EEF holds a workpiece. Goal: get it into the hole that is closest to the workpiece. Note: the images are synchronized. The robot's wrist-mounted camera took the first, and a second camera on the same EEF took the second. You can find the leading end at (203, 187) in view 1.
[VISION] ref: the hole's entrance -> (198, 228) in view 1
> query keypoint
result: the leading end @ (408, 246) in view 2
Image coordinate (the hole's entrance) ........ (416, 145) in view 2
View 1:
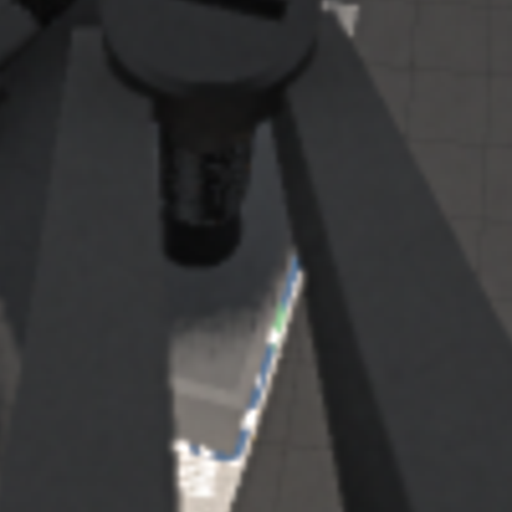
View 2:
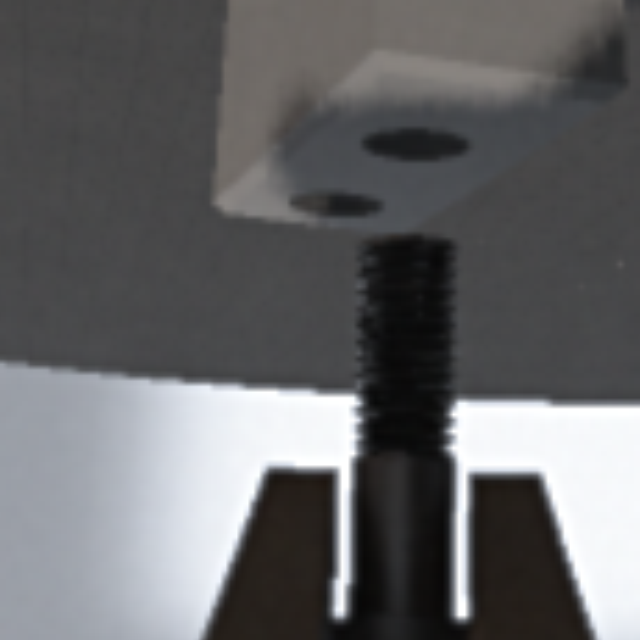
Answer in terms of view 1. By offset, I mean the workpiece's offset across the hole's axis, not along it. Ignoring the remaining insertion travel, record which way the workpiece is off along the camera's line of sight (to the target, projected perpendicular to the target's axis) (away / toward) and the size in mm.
Away, 1 mm
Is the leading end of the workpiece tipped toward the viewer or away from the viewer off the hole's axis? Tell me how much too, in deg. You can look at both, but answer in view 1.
0°
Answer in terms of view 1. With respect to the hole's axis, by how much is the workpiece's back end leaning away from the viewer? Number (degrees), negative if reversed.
0
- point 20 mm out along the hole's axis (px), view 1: (201, 162)
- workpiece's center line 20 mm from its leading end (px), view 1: (206, 111)
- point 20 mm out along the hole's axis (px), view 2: (412, 350)
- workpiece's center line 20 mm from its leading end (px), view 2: (404, 454)
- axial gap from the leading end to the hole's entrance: 10 mm
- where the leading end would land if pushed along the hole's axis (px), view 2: (411, 149)
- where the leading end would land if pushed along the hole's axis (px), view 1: (201, 217)
